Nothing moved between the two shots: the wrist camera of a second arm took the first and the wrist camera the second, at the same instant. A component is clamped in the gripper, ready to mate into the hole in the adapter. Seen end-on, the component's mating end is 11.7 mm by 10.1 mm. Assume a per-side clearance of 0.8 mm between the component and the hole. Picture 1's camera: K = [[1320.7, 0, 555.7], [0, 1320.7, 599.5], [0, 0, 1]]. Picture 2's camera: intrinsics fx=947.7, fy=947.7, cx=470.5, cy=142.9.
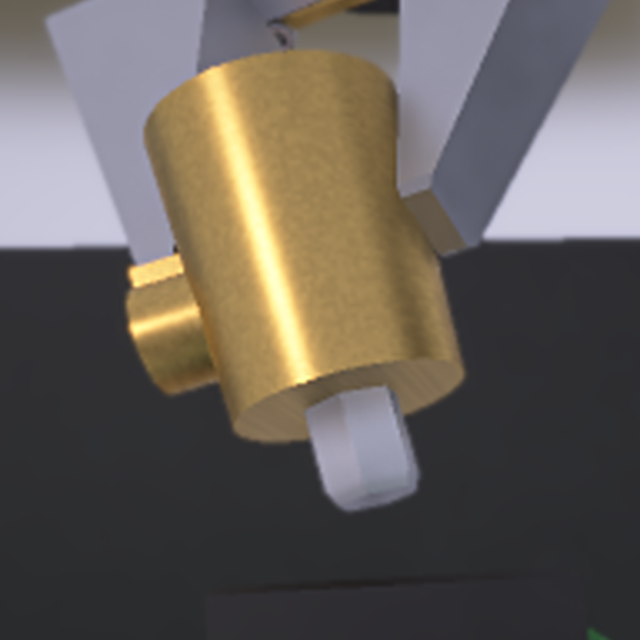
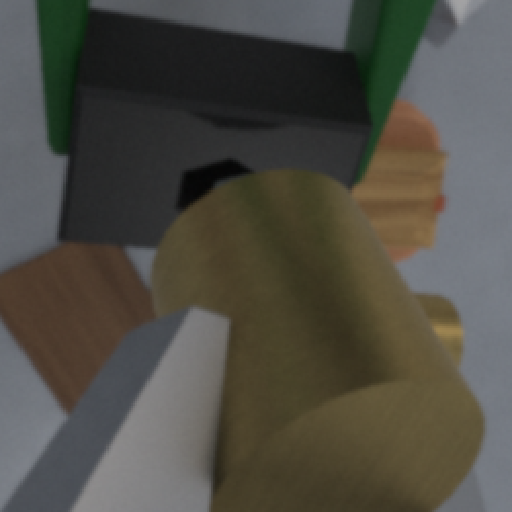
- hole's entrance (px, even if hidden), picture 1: (387, 593)
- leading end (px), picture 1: (377, 499)
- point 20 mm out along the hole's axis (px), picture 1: (378, 432)
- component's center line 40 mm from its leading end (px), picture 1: (288, 177)
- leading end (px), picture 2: (238, 200)
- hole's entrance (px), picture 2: (222, 195)
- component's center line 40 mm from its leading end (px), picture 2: (330, 432)
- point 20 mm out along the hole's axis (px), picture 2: (225, 290)
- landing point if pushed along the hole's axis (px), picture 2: (235, 155)
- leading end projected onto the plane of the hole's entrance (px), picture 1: (382, 585)

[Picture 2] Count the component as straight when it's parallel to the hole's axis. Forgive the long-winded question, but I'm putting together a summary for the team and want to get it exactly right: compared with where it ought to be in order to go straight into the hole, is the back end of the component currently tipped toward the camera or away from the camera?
Away

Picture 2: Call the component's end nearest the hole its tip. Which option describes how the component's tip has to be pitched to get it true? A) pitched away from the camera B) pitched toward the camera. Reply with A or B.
A

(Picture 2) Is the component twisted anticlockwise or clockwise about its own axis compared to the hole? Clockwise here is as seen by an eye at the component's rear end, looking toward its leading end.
clockwise

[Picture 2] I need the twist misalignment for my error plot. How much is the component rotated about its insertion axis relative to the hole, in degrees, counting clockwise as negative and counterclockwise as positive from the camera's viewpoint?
-12°

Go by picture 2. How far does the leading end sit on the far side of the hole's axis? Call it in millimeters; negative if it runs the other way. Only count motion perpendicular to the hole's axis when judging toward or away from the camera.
-7.4

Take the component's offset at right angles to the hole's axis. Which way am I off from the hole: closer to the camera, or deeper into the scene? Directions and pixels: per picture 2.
Closer to the camera.

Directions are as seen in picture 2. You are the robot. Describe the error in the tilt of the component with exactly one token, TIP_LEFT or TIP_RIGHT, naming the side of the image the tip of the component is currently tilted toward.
TIP_LEFT

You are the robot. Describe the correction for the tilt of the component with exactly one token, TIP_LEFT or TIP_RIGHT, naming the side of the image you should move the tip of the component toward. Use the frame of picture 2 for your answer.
TIP_RIGHT

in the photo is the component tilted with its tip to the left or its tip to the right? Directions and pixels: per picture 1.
right

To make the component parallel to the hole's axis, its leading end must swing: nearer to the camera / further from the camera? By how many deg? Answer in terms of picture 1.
nearer, 1°
